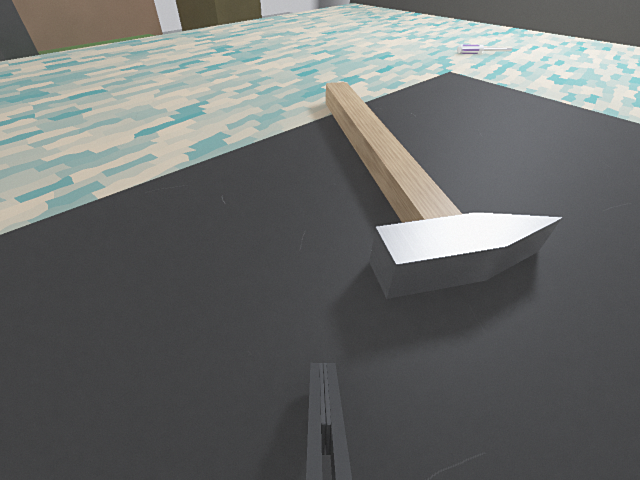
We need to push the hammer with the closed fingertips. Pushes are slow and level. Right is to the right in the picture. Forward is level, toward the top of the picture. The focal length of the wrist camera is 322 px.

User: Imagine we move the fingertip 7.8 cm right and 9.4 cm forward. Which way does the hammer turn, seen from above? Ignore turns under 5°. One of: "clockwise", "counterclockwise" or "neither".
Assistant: neither

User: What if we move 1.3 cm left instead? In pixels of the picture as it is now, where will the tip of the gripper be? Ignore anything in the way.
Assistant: (291, 373)
